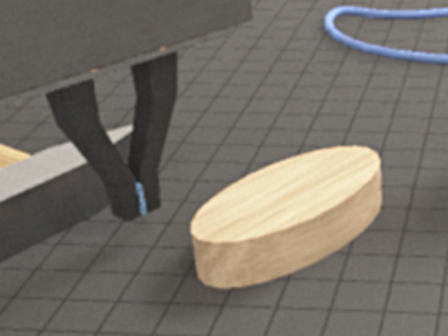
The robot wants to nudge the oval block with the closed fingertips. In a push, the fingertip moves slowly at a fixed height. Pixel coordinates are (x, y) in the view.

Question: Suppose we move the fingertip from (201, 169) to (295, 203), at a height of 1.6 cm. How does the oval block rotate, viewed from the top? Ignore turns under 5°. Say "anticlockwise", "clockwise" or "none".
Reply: none
